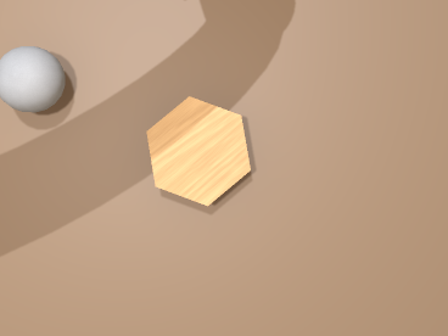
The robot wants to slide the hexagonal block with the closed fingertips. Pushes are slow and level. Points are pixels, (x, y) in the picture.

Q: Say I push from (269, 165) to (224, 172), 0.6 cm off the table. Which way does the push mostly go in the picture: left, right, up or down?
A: left

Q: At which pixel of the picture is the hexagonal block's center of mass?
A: (199, 150)

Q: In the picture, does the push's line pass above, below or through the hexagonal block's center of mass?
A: Below it

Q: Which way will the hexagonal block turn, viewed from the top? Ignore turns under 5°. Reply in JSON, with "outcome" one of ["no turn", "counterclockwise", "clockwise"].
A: {"outcome": "clockwise"}
